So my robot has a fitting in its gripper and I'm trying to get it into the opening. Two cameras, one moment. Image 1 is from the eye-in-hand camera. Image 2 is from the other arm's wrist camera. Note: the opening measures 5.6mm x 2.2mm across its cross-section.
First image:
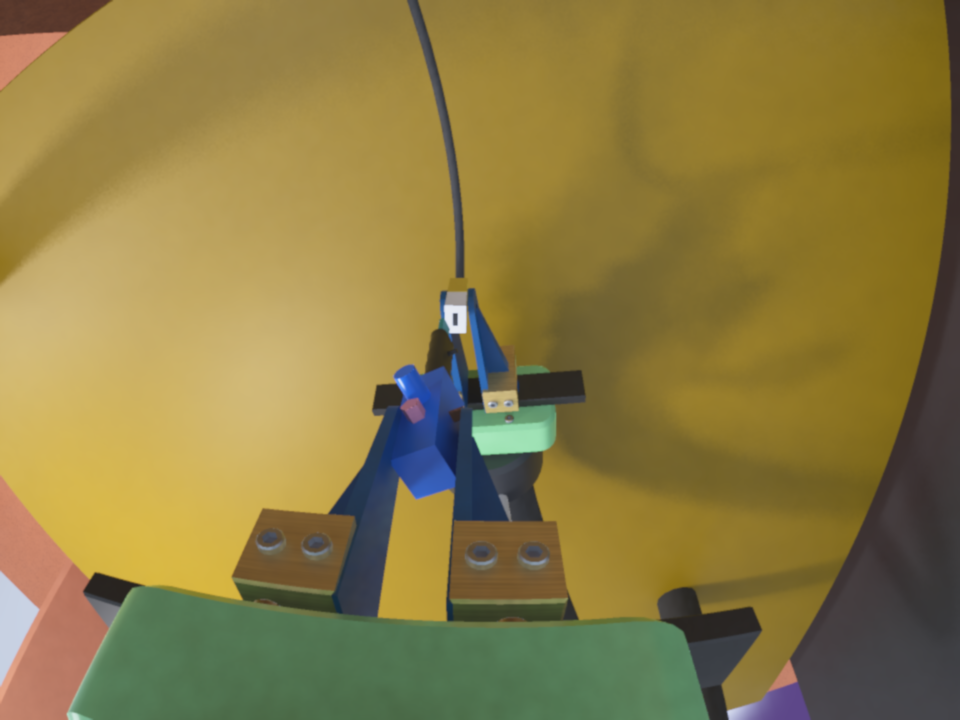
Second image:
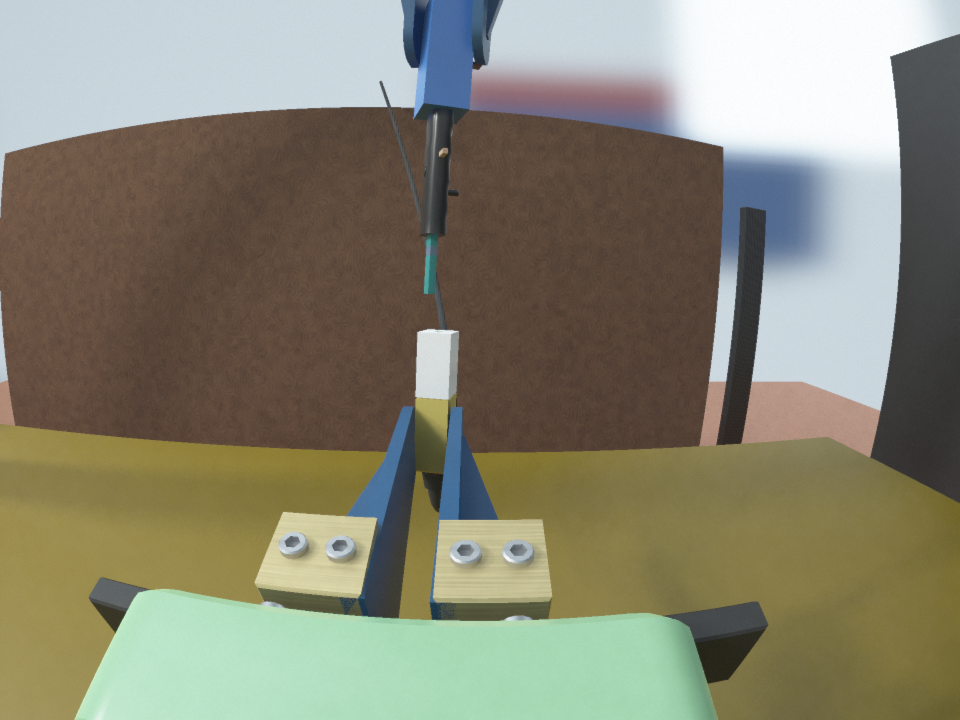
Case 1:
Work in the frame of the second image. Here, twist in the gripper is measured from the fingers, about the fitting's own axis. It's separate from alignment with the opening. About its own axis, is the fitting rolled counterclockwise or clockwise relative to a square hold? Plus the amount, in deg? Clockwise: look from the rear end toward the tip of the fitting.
25 degrees counterclockwise
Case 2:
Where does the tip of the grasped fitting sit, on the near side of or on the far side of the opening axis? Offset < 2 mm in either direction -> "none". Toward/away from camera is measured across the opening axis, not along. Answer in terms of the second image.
Far side
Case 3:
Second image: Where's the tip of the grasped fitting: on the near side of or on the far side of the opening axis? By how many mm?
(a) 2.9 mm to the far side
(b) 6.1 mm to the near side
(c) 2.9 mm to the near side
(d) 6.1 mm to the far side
a
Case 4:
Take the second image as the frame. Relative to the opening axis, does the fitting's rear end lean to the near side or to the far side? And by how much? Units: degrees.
1 degree to the near side
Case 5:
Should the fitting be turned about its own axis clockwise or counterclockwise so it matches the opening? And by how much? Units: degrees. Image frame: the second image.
25 degrees clockwise
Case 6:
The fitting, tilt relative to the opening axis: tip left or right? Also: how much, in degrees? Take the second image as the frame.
0 degrees
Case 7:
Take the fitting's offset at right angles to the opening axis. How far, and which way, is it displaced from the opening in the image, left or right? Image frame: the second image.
3.0 mm left
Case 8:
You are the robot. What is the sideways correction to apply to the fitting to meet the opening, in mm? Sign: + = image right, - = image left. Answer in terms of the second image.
+3.0 mm
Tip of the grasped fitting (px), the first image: (444, 323)
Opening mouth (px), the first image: (455, 319)
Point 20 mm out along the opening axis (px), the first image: (452, 340)
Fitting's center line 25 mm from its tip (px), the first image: (440, 354)
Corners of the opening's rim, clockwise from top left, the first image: (452, 313), (457, 313), (458, 325), (452, 325)
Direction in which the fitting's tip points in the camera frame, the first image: [-0.01, -0.48, 0.88]
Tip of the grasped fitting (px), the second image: (429, 293)
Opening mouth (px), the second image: (439, 331)
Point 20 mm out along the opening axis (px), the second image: (442, 253)
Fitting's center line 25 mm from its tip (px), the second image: (434, 199)
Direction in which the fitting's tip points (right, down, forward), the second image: [-0.06, 0.99, 0.14]
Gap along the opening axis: 9.6 mm
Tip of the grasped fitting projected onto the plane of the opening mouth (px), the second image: (427, 330)
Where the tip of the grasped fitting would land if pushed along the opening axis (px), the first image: (446, 314)
